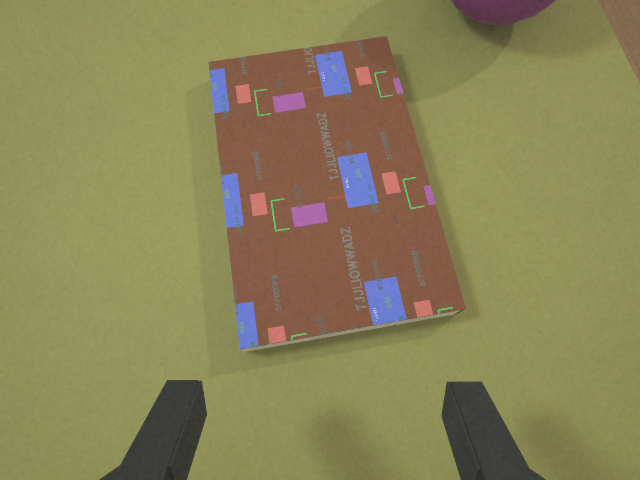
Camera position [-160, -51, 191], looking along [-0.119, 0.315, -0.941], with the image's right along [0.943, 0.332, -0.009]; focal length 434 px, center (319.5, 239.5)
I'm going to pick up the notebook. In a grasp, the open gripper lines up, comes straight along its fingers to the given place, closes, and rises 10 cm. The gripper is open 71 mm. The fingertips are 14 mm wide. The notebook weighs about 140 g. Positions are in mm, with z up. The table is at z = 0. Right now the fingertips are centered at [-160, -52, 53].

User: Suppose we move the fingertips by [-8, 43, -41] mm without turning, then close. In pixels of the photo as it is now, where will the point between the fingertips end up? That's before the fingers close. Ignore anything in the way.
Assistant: [339, 286]

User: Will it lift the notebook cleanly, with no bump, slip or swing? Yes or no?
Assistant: No
